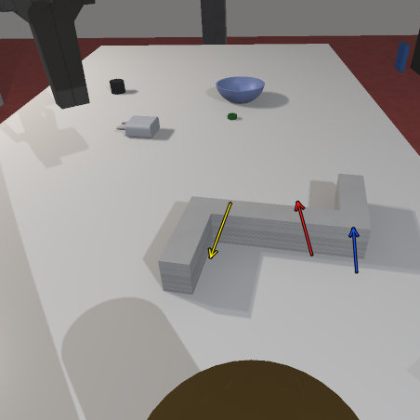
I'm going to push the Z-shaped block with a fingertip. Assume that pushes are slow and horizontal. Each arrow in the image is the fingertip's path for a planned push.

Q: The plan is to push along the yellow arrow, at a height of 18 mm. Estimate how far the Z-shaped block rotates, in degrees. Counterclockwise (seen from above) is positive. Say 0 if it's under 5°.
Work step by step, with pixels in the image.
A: The push goes from (230, 203) to (210, 257).
In the image, it goes mostly down.
The center of mass is at (274, 226).
The push's line passes left of the center of mass.
Pushing down, left of the center of mass, turns it counterclockwise.
Answer: 34
